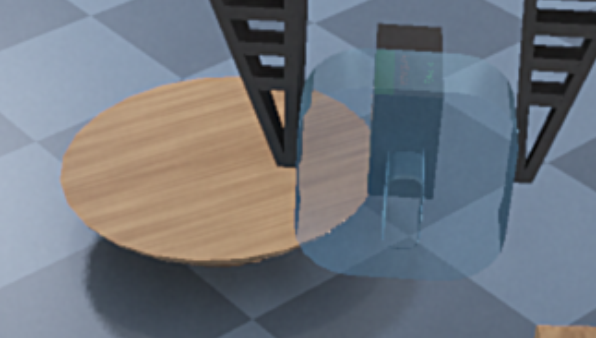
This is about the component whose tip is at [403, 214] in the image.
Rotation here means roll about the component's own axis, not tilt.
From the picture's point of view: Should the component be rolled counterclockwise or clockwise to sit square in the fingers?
Counterclockwise
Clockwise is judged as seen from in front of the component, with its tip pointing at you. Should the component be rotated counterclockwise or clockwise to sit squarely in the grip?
Counterclockwise
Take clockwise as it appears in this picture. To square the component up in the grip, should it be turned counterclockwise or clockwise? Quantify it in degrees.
Counterclockwise, 3°
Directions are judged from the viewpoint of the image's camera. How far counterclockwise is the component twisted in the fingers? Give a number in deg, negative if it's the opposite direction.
-3
